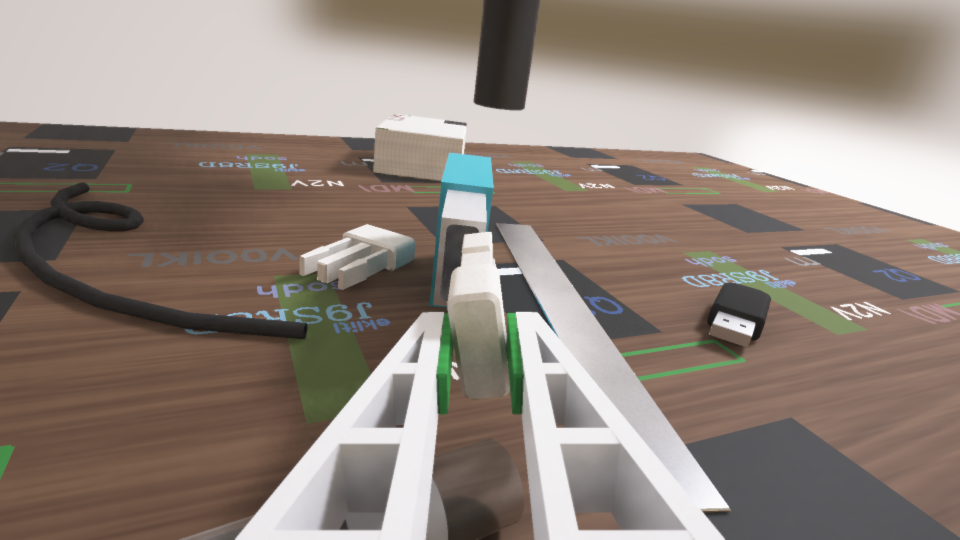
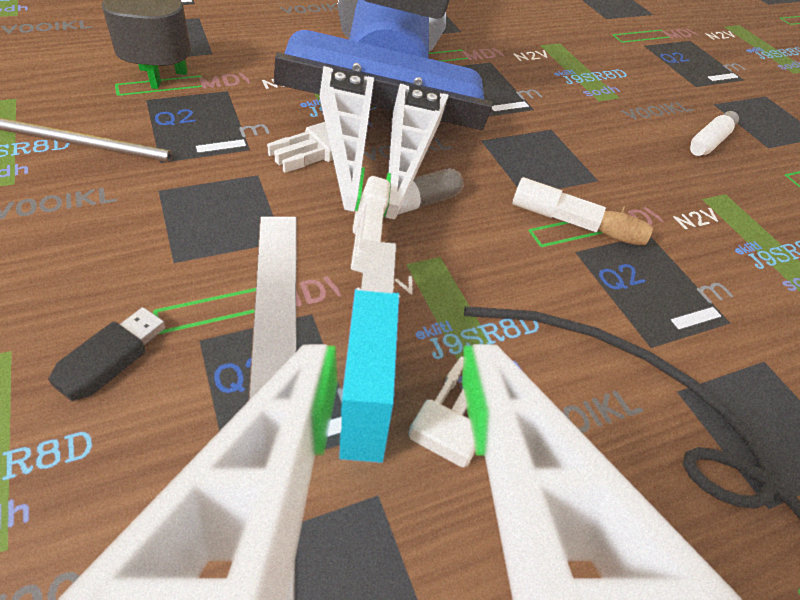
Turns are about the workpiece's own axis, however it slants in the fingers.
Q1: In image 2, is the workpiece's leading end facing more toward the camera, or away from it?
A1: toward

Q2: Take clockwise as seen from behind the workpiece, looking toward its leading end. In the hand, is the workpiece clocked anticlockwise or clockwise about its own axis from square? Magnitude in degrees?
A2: anticlockwise, 7.1°
